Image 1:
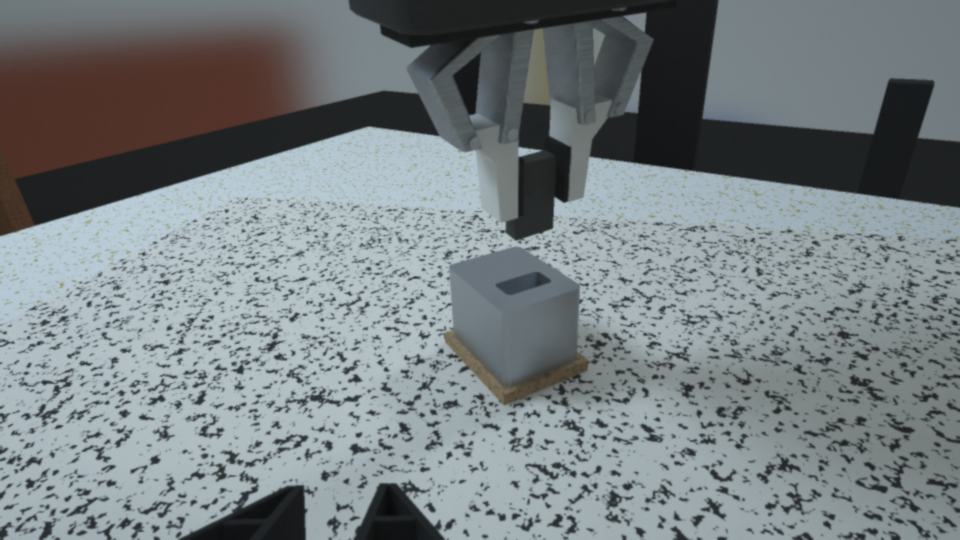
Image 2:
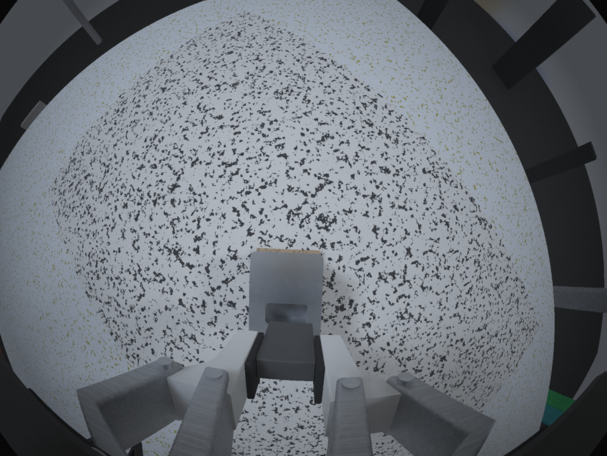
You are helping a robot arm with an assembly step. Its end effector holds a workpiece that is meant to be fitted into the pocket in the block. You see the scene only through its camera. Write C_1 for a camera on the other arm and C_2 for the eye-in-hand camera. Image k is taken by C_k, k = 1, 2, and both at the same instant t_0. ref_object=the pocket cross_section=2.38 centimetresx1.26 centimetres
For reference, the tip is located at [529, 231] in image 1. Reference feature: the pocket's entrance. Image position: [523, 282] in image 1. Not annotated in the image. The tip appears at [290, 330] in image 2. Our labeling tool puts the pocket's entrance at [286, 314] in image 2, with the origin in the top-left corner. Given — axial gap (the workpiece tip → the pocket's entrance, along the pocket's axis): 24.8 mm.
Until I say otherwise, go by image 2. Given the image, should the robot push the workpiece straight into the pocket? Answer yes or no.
No. Tilt the workpiece's back end 3° to the right and 6° nearer to the camera, pivoting on its tip. Shift the workpiece 3 mm to the left. Then push it straight in.
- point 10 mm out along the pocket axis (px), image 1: [523, 263]
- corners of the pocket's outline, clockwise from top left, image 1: [493, 284], [537, 270], [553, 281], [508, 296]
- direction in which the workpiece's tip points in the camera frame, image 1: [0.03, 0.83, 0.55]
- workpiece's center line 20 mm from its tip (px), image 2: [287, 351]
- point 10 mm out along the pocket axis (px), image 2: [285, 319]
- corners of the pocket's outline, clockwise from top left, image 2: [265, 302], [307, 304], [306, 325], [265, 323]
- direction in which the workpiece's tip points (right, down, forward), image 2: [0.00, 0.01, 1.00]
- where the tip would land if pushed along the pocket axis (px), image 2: [290, 316]
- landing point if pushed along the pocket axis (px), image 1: [529, 282]

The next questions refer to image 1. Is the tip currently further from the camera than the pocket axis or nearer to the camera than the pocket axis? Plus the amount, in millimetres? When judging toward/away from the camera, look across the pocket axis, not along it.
further, 1 mm
